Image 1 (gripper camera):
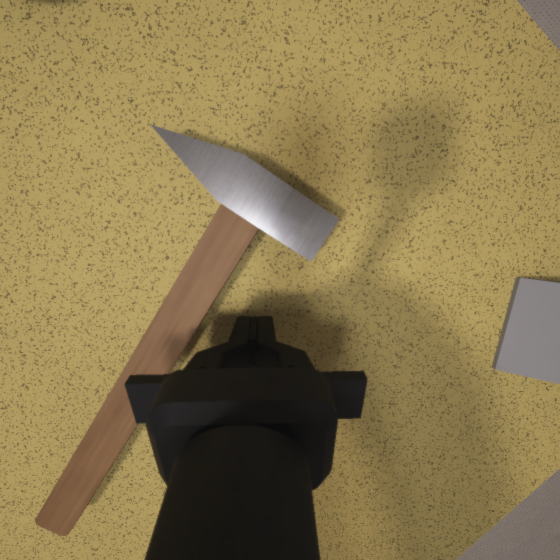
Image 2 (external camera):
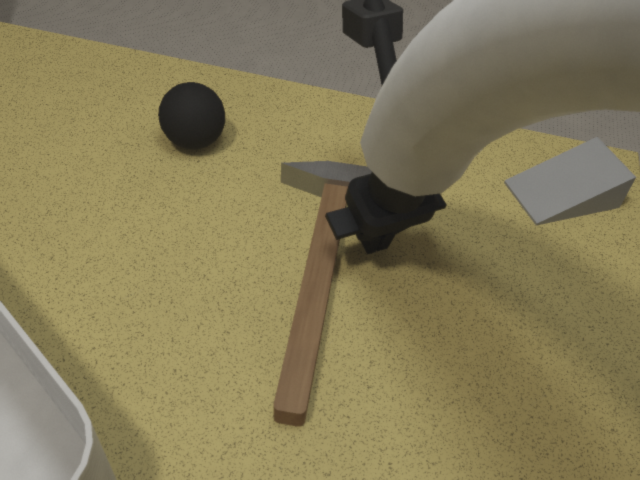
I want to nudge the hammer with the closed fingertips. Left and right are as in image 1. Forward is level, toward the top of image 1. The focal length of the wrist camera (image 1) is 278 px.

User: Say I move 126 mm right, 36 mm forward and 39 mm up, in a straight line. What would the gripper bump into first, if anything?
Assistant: Nothing

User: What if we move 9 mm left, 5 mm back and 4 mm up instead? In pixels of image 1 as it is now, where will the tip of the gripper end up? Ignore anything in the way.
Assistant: [239, 340]

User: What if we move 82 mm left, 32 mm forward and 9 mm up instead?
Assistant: [95, 279]
